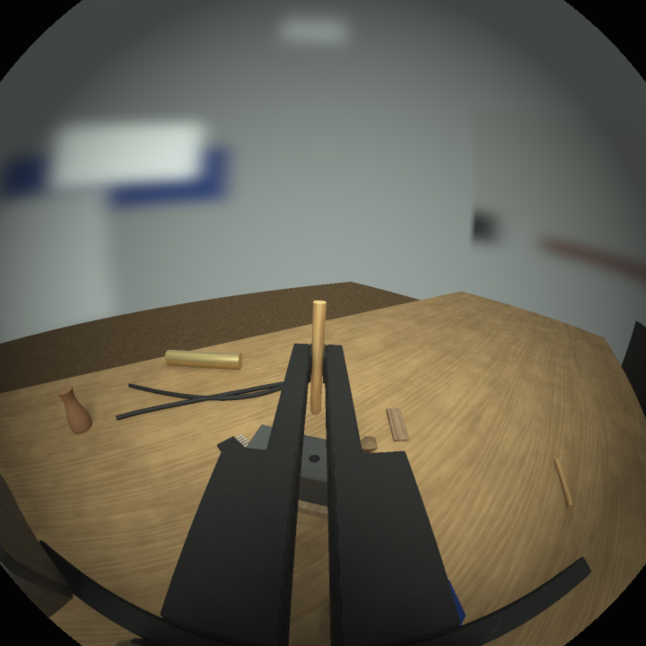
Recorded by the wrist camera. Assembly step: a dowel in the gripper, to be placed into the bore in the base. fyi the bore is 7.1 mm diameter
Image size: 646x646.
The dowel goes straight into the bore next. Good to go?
Yes. It's lined up and straight, so guide it straight in.
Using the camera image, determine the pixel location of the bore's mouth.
(314, 458)
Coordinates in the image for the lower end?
(315, 413)
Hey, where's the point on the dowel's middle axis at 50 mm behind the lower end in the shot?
(318, 333)
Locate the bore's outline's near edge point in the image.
(314, 462)
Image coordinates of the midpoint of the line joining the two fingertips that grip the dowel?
(317, 356)
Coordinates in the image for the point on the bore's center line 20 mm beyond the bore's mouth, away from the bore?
(314, 438)
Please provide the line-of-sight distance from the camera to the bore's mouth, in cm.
17.7 cm
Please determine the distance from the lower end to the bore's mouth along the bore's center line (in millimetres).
41.1 mm
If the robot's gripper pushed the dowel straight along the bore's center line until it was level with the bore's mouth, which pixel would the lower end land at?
(314, 458)
